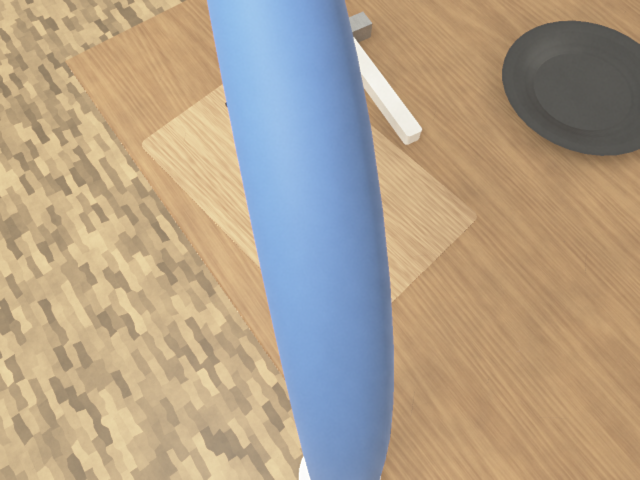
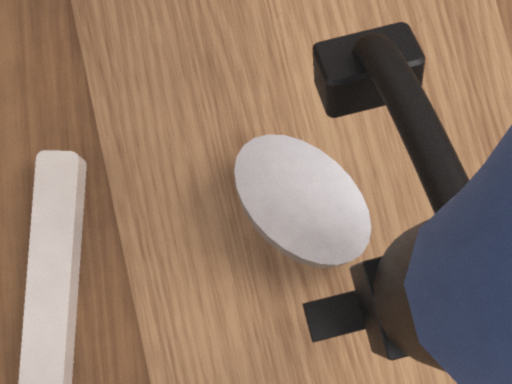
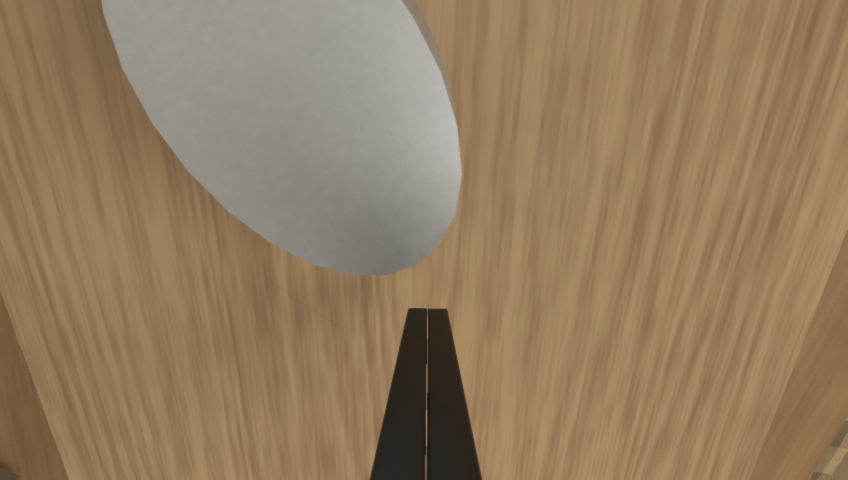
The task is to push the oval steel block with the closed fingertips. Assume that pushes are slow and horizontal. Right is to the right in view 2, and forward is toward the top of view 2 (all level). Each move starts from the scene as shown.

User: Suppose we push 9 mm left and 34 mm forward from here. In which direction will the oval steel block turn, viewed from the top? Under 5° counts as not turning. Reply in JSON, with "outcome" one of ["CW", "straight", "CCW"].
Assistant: {"outcome": "CCW"}

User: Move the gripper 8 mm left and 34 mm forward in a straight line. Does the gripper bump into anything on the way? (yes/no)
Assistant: yes

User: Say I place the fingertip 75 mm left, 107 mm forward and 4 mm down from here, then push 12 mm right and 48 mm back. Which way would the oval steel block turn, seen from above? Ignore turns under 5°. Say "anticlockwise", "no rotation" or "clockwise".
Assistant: anticlockwise

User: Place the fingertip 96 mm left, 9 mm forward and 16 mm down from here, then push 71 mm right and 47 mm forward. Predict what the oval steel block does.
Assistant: It slides, and turns counterclockwise by about 25° (seen from above).

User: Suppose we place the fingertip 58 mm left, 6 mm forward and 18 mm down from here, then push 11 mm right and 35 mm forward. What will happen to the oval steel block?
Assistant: It slides along with almost no turn.

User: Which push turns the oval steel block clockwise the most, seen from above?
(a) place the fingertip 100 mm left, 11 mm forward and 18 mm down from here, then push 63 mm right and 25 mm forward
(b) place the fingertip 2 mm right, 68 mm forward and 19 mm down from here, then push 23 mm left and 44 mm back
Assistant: (b)
